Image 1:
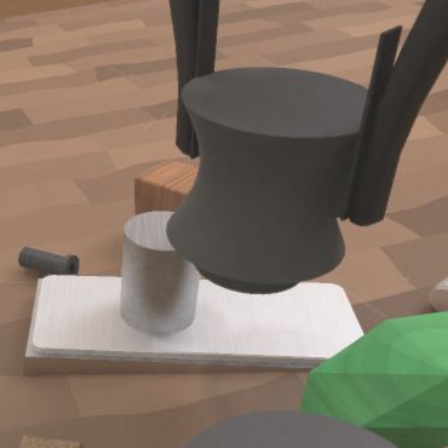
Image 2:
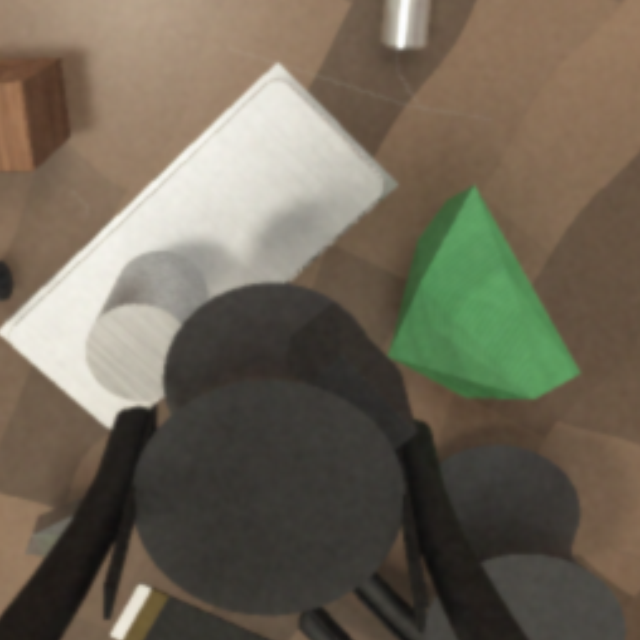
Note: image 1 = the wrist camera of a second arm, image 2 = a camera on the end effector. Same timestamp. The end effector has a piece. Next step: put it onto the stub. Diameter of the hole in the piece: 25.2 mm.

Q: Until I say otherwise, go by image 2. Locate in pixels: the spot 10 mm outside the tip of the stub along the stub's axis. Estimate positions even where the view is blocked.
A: [130, 377]

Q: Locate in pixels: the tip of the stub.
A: [138, 353]

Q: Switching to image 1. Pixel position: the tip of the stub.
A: [164, 230]

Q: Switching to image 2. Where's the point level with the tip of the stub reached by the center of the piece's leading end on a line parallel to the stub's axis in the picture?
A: [272, 355]

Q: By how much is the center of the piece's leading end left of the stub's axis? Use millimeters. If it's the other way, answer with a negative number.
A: -30

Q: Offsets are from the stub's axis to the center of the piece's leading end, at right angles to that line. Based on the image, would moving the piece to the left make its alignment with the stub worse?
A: No

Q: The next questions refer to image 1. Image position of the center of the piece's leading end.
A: [247, 263]

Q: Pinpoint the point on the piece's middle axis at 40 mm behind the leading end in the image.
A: [275, 125]

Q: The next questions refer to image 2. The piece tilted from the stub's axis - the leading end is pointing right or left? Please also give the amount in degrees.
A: left, 1°

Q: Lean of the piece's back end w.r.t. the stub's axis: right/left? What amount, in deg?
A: right, 1°

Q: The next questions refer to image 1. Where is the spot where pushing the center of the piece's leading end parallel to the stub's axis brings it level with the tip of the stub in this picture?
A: [246, 269]

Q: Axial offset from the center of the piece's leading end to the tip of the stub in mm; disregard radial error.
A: 2 mm

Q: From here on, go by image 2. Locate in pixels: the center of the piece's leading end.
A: [271, 360]

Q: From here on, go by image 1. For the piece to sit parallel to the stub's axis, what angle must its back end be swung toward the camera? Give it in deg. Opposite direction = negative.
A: -1

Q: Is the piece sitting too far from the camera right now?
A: No
